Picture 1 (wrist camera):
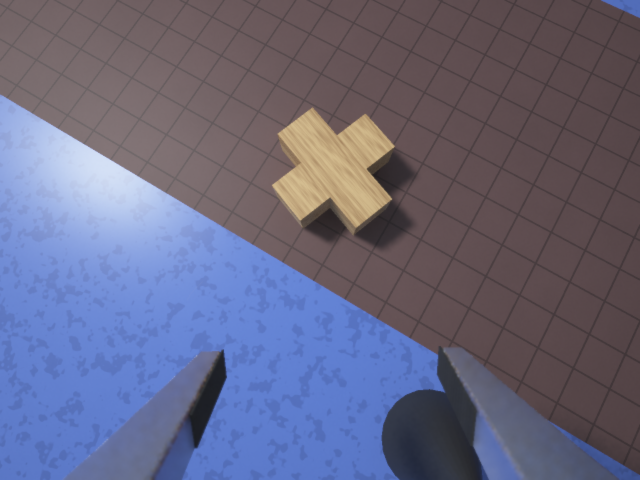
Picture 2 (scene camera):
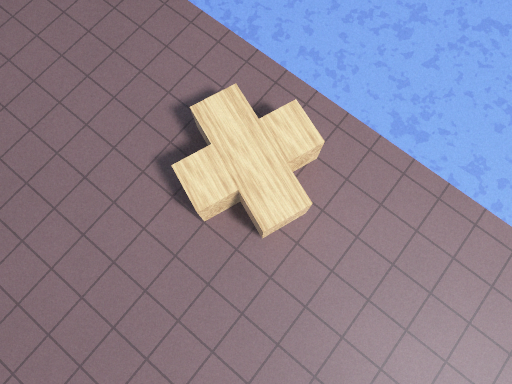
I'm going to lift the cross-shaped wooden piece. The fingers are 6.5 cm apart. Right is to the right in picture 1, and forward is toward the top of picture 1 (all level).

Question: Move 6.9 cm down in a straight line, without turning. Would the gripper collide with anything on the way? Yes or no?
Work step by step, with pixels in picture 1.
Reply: Path of the gripper's tip: (330, 361) to (330, 338)
Height above the table: 11.3 cm to 4.4 cm
Nothing is in the way.
Answer: No
